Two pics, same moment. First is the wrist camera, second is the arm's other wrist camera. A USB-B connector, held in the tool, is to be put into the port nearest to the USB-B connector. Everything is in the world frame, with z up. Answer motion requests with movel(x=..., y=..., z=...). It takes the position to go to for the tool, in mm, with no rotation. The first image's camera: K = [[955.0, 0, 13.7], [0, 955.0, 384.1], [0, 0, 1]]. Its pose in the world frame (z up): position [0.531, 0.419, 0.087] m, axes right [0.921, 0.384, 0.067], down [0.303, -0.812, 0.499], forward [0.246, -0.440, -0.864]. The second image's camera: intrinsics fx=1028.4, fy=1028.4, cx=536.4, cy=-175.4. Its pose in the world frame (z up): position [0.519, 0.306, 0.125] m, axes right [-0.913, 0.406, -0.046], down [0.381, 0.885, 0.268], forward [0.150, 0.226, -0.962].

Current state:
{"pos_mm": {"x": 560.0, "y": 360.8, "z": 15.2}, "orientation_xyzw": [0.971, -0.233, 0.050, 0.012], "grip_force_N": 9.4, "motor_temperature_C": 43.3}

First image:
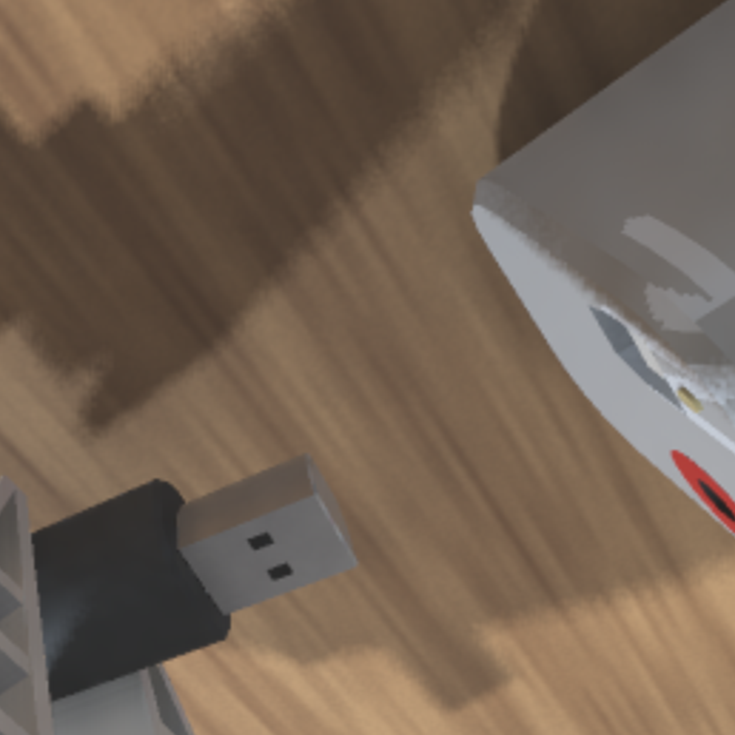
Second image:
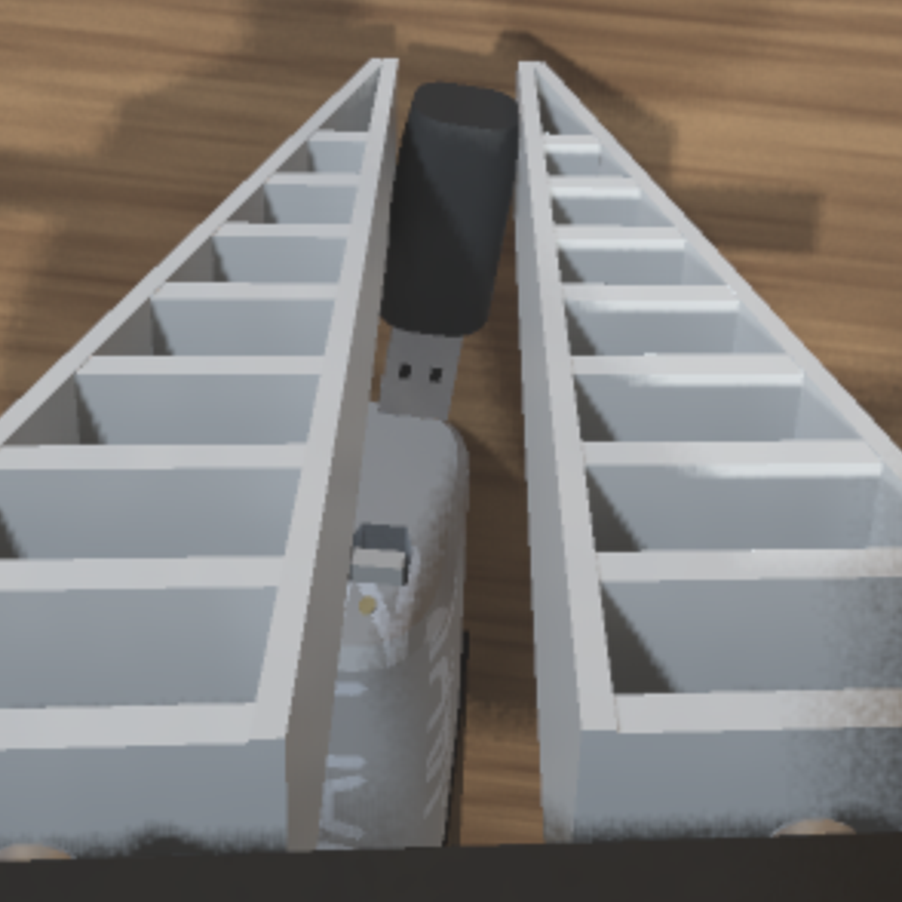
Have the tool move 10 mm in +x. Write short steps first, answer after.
Now at {"x": 560.0, "y": 360.8, "z": 15.2}
Move by {"x": 10.0, "y": 0.0, "z": 0.0}
x: 560.0 + 10.0 = 570.0
y: 360.8 + 0.0 = 360.8
z: 15.2 + 0.0 = 15.2
So: movel(x=570.0, y=360.8, z=15.2)
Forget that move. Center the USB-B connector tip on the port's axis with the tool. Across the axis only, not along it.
movel(x=563.5, y=359.0, z=15.1)
